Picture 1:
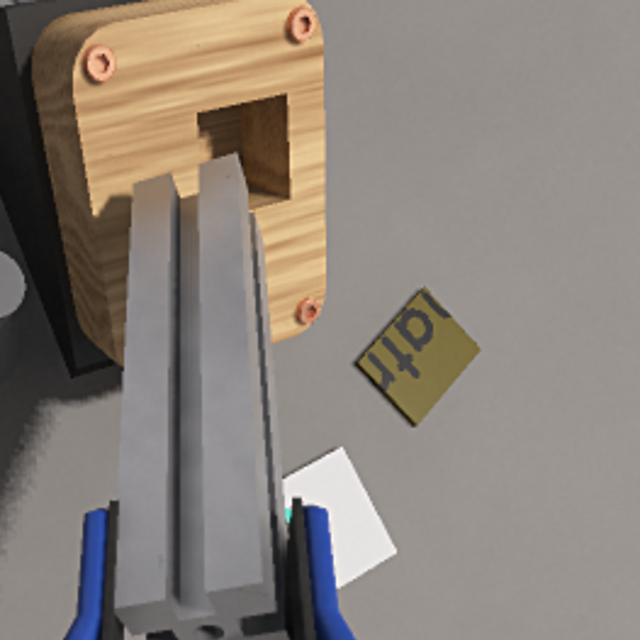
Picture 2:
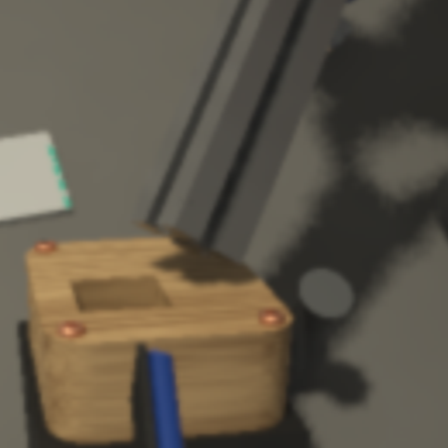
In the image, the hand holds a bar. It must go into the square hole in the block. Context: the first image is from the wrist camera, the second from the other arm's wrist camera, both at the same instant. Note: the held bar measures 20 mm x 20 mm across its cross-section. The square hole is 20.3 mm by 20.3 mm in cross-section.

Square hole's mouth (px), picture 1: (246,158)
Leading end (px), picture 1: (200,214)
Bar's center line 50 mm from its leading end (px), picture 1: (204,405)
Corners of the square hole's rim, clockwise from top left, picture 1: (196,112), (287,93), (290,199), (206,221)
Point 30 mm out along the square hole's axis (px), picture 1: (330,189)
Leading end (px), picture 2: (184,242)
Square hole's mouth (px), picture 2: (119,292)
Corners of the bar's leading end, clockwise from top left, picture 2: (128,220), (173,227), (241,264), (193,255)
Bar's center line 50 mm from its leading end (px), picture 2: (263,52)
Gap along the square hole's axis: 9.5 mm
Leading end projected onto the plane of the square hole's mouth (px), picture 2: (183,281)
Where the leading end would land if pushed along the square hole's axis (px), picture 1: (178,203)
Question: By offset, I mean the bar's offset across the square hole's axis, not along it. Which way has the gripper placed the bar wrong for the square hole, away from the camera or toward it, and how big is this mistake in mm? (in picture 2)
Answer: Away from the camera, 8.2 mm.
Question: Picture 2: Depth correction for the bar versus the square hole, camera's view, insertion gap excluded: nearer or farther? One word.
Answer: nearer
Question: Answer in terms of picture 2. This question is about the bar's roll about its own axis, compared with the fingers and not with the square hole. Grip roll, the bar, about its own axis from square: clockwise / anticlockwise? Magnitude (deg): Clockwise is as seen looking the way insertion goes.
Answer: Anticlockwise, 16°
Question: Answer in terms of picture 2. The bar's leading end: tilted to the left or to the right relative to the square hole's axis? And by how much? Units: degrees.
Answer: Left, 23°
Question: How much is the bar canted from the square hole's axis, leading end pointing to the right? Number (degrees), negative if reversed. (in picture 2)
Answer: -23
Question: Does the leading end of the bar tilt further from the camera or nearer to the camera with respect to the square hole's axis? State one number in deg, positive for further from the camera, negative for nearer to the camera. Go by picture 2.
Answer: -25
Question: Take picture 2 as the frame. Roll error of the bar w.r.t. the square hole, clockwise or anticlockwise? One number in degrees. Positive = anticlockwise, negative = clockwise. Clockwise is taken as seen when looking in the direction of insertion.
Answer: +16
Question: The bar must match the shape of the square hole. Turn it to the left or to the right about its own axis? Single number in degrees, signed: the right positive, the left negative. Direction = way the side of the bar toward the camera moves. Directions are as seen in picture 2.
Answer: -16
